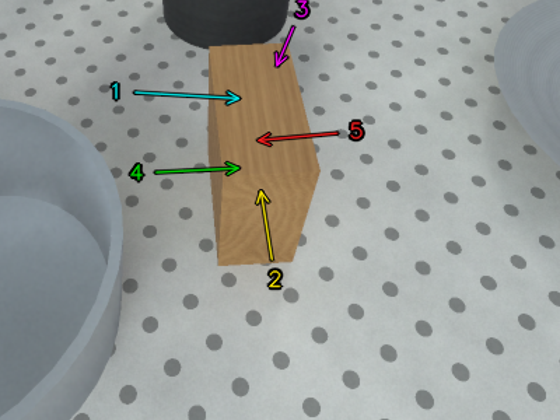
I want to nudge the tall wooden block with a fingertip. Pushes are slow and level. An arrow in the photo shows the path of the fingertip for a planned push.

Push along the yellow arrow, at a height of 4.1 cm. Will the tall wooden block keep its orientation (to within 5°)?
Yes.

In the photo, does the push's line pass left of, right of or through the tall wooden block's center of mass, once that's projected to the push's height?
Through it

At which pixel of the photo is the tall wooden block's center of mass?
(252, 157)

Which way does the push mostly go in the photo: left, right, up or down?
up
